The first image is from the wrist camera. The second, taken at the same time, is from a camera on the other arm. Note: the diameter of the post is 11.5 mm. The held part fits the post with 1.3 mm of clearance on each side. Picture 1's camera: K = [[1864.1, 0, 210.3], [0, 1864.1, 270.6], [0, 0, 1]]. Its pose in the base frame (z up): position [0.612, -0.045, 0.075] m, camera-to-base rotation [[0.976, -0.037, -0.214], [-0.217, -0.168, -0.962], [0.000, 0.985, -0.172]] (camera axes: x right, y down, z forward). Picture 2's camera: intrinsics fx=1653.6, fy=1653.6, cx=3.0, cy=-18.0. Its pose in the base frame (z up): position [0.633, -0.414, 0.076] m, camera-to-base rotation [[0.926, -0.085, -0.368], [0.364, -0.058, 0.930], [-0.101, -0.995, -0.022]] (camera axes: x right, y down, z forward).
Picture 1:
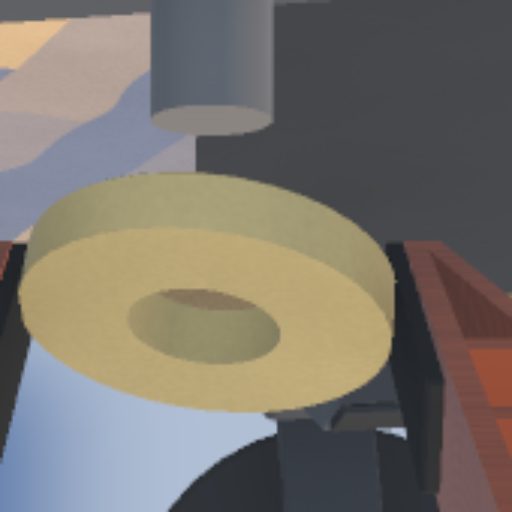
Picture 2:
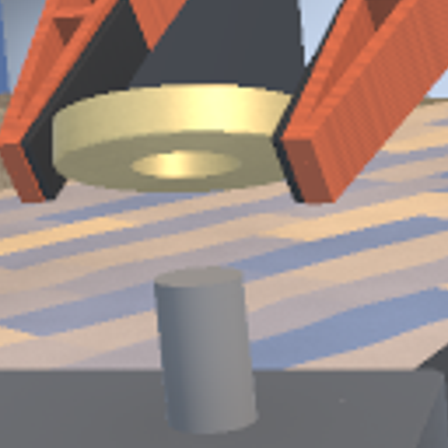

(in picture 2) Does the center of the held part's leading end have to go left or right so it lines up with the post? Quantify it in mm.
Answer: Right, 0.1 mm
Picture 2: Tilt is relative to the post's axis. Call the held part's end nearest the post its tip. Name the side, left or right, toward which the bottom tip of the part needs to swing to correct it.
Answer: right
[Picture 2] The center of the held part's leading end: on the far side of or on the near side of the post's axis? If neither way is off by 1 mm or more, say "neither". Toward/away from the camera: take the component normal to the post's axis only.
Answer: neither
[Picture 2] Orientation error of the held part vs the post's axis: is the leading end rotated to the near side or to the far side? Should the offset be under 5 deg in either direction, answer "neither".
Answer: Near side
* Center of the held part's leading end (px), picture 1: (211, 272)
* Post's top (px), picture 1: (211, 120)
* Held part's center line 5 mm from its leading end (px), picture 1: (204, 320)
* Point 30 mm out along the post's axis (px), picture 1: (211, 442)
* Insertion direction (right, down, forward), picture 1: [0.00, -0.99, 0.17]
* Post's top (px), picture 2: (197, 276)
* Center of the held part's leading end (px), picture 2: (186, 165)
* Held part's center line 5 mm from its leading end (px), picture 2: (184, 127)
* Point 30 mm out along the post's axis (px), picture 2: (174, 43)
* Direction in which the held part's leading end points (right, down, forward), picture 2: [0.00, 0.94, -0.33]
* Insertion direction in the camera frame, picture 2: [0.10, 0.99, 0.02]
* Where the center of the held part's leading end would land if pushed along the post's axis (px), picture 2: (197, 276)
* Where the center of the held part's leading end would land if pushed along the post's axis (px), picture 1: (211, 121)
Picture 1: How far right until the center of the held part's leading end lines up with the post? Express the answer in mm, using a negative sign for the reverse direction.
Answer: 0.0
